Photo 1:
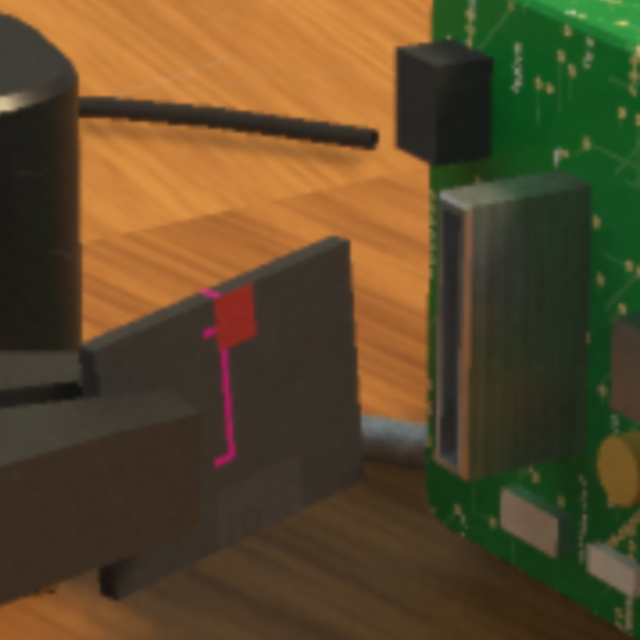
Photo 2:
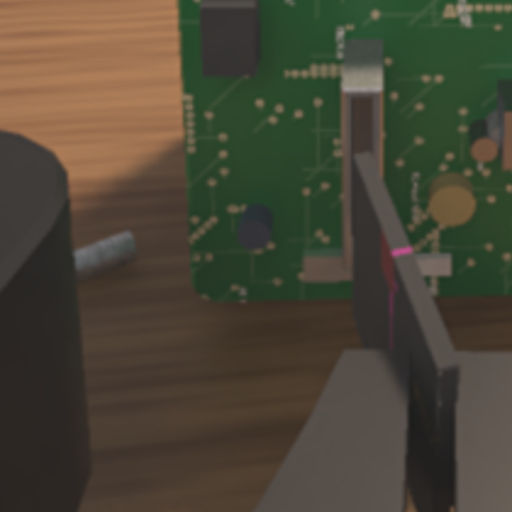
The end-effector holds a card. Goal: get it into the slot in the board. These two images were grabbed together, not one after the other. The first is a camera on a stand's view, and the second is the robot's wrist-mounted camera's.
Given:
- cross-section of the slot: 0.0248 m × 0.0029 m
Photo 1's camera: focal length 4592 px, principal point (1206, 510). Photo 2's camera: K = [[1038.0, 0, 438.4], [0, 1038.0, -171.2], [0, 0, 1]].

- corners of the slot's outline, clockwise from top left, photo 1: (443, 208), (460, 216), (456, 465), (440, 456)
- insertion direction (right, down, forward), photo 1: [0.75, -0.19, 0.64]
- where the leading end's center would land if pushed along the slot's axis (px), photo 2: (362, 182)
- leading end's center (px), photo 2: (361, 234)
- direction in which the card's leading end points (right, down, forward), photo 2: [-0.31, -0.33, 0.89]
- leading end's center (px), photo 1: (350, 357)
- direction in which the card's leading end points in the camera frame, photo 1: [0.55, -0.34, 0.76]
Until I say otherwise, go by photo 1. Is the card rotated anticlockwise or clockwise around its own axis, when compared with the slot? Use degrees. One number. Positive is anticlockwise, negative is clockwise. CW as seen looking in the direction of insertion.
0.2
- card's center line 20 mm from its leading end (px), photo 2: (408, 364)
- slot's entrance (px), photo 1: (450, 337)
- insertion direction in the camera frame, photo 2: [-0.06, -0.26, 0.96]
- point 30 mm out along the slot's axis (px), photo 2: (357, 353)
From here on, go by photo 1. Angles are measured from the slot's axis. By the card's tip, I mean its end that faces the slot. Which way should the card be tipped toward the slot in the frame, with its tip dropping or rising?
dropping
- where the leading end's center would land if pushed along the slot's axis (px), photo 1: (450, 337)
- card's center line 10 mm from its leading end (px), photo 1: (274, 393)
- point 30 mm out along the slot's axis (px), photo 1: (165, 395)
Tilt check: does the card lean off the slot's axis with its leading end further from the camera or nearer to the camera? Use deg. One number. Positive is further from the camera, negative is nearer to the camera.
12.3
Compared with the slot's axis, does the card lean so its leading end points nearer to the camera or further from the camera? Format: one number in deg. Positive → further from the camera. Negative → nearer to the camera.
12.3
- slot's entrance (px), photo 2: (362, 182)
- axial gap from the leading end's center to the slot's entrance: 0.0108 m
